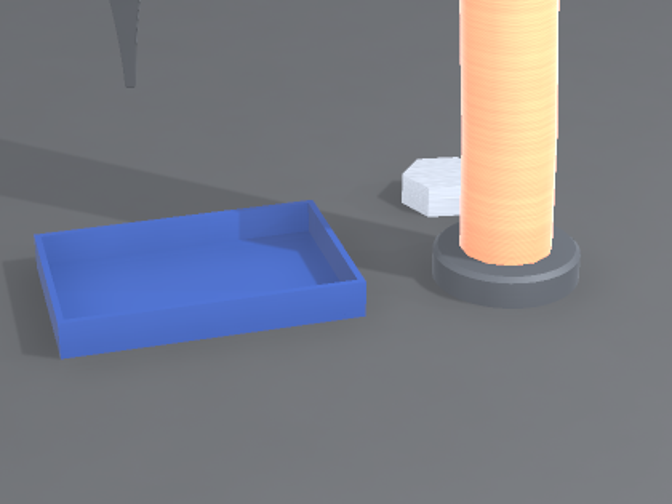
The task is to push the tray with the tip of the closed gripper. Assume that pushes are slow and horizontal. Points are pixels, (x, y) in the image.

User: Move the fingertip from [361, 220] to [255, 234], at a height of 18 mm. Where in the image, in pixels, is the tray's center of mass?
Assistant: [195, 281]

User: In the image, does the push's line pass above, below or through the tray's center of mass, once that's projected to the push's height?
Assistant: Above it

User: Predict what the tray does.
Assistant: It slides, and turns counterclockwise by about 10° (seen from above).
